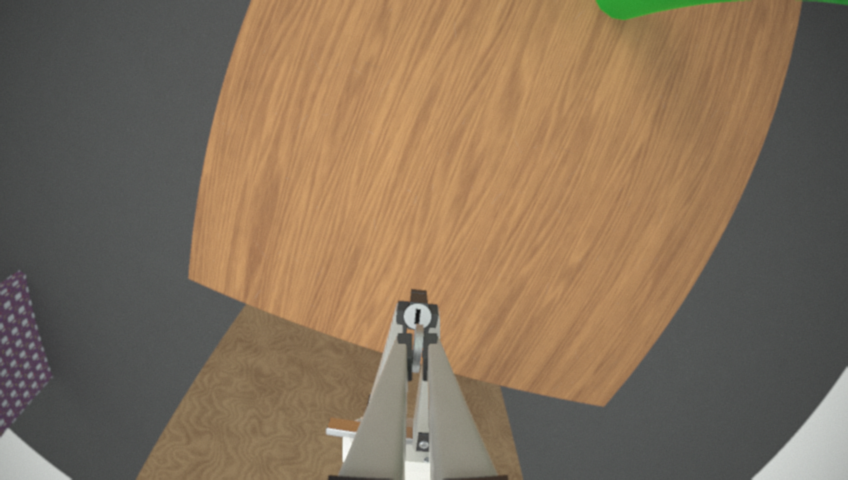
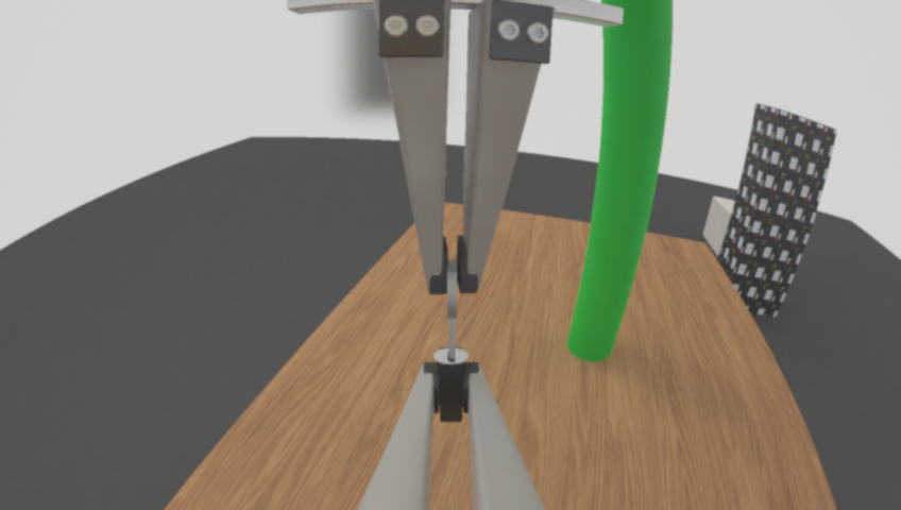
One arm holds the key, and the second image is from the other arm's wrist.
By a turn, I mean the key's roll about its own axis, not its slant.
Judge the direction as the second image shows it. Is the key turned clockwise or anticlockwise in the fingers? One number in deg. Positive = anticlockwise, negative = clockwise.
-6
